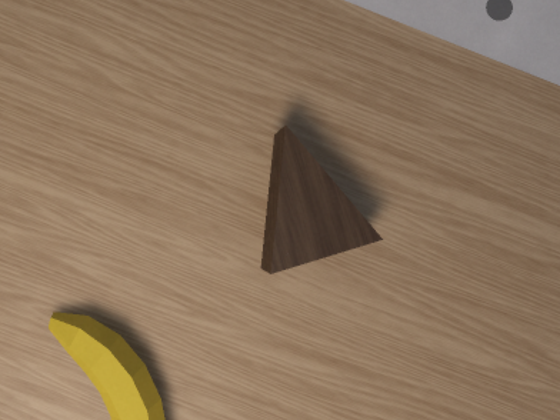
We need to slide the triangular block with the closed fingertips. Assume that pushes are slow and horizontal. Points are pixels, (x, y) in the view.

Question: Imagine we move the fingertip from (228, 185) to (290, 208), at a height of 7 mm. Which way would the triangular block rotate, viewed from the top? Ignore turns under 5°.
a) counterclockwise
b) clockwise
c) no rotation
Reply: c
